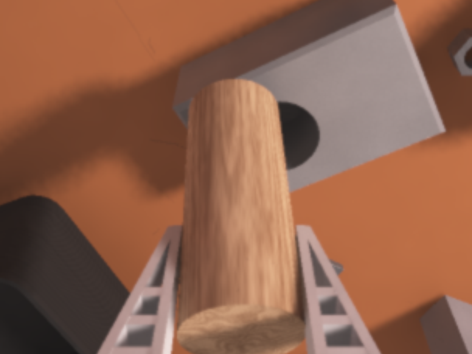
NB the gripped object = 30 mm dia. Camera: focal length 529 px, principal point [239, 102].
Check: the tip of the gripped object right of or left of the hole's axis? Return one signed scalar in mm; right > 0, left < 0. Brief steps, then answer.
Tip at [233, 113], hole at [277, 137]
Gap along the axis ≈ 5.0 mm
Pushed straight in, it lands at [233, 105]
Its miss has a component of 42.1 px left
Scale that way ≈ 2.86 px/mm
Offset = 42.1 / 2.86 = 14.7 mm
Answer: -14.7

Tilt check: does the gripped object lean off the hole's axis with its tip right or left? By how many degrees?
Left, 1°

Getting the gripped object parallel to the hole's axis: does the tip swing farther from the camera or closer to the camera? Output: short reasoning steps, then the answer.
If it were straight, the gripped object would be seen about 32° from end-on
It's seen about 43° from end-on
Its tail end leans 43 - 32 = 11° farther from the camera, so its tip points closer to the camera
Answer: Farther

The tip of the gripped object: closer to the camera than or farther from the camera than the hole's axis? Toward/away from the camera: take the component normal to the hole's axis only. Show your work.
Tip at [233, 113], hole at [277, 137]
Gap along the axis ≈ 5.0 mm
Pushed straight in, it lands at [233, 105]
Its miss has a component of 34.1 px closer to the camera
Scale that way ≈ 2.41 px/mm
Offset = 34.1 / 2.41 = 14.1 mm
Answer: Closer
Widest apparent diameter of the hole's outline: 85 px
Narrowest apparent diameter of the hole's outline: 70 px
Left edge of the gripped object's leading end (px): [189, 116]
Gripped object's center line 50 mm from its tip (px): [238, 242]
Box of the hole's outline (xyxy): [235, 101, 319, 171]
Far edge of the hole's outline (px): [278, 171]
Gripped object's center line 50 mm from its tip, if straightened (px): [231, 216]
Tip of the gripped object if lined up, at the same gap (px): [278, 145]
